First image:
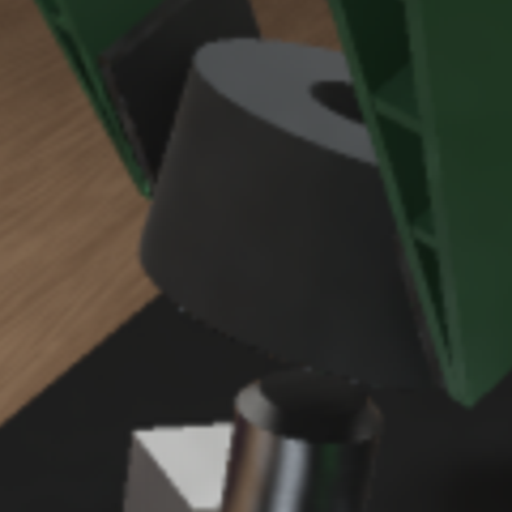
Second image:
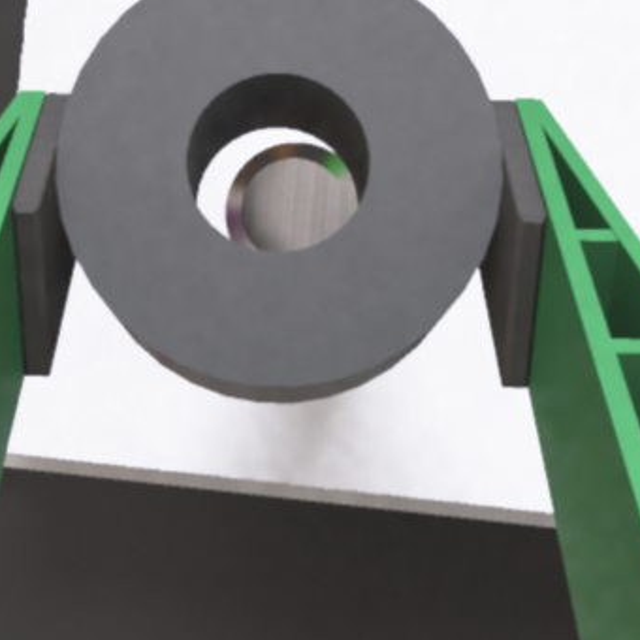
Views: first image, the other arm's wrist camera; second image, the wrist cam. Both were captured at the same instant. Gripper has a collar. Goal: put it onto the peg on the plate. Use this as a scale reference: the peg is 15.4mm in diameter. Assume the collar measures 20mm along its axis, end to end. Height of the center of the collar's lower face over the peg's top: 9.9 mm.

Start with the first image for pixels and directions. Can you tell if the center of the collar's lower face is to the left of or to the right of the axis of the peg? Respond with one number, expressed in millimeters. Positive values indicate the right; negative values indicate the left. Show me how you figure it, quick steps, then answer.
Leading end at (321, 302), peg at (312, 393)
Gap along the axis ≈ 9.9 mm
Pushed straight on, it lands at (305, 389)
Its miss has a component of 7.3 px to the left
Scale that way ≈ 9.63 px/mm
Offset = 7.3 / 9.63 = 0.8 mm
So: -0.8
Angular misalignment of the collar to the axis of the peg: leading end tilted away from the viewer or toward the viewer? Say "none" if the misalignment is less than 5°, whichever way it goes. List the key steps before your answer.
Leading end at (321, 302)
10 mm back along its center line: (352, 211)
If it were straight, that would be at (337, 209)
The difference has a component of 1.7 px away from the viewer
At about 3.43 px/mm, that's 1.7 / 3.43 = 0.5 mm
Its rear end leans asin(0.5 / 10) = 3° that way, so its leading end points toward the viewer
So: none
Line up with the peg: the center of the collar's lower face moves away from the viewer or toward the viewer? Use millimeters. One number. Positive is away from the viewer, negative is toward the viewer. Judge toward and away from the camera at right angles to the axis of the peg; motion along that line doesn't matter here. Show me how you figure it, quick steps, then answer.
Leading end at (321, 302), peg at (312, 393)
Gap along the axis ≈ 9.9 mm
Pushed straight on, it lands at (305, 389)
Its miss has a component of 2.6 px away from the viewer
Scale that way ≈ 4.0 px/mm
Offset = 2.6 / 4.0 = 0.6 mm
So: -0.6
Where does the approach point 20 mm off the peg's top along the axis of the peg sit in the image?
(344, 212)
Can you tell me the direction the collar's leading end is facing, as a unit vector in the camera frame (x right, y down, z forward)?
[-0.24, 0.84, 0.49]
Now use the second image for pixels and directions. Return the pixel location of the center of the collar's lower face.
(277, 206)
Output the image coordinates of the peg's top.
(294, 211)
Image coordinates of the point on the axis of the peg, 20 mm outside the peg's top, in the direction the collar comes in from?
(278, 200)
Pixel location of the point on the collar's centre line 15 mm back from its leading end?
(277, 174)
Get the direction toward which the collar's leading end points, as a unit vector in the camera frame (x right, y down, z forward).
[0.04, 0.25, 0.97]
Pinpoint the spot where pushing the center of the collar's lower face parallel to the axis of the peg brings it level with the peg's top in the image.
(284, 211)
